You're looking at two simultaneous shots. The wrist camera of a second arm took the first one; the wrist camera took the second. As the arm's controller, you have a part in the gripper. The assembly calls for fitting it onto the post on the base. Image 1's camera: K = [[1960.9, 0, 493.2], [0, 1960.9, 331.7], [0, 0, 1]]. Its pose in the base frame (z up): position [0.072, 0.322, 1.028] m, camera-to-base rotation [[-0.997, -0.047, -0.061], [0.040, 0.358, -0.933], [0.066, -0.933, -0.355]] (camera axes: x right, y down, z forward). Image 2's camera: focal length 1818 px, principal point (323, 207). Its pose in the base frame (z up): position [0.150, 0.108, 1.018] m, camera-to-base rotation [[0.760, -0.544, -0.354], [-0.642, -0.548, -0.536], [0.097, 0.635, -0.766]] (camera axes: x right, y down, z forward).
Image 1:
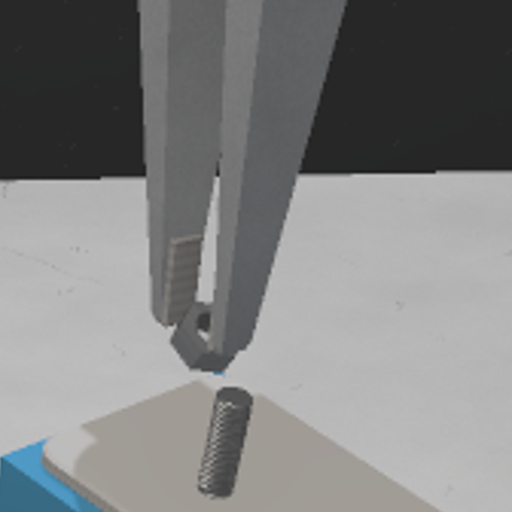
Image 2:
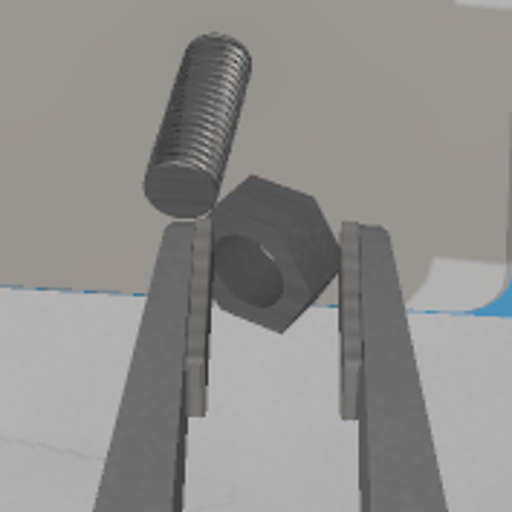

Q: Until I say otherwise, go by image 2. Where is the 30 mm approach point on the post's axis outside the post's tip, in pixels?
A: (93, 485)

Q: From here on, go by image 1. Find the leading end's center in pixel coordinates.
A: (200, 346)

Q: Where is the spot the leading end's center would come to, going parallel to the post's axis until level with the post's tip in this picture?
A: (196, 368)

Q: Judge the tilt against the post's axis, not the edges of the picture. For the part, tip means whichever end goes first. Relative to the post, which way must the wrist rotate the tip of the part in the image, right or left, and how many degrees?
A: Right, 17 degrees

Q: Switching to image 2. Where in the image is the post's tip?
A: (179, 191)

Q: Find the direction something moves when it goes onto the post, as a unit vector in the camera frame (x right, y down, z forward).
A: [0.13, -0.64, 0.76]

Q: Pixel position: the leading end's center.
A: (286, 235)

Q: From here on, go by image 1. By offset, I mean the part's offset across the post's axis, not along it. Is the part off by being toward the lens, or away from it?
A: Away from the lens, 5.8 mm.

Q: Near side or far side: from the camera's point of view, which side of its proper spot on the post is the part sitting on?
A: Far side

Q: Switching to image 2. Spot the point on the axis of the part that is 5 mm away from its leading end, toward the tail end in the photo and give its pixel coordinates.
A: (248, 270)

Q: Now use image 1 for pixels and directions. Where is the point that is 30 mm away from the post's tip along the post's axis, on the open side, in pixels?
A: (272, 225)

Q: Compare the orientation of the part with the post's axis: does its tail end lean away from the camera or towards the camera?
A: towards

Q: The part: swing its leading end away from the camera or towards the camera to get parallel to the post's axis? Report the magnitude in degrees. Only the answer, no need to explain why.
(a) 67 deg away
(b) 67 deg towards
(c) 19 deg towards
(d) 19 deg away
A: c

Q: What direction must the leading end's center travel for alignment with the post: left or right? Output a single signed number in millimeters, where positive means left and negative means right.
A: -6.7

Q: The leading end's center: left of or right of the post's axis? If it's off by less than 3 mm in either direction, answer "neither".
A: left

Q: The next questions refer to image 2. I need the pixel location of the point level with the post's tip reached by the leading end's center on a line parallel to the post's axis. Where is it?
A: (294, 201)

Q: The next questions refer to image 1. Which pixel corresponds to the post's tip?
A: (235, 395)
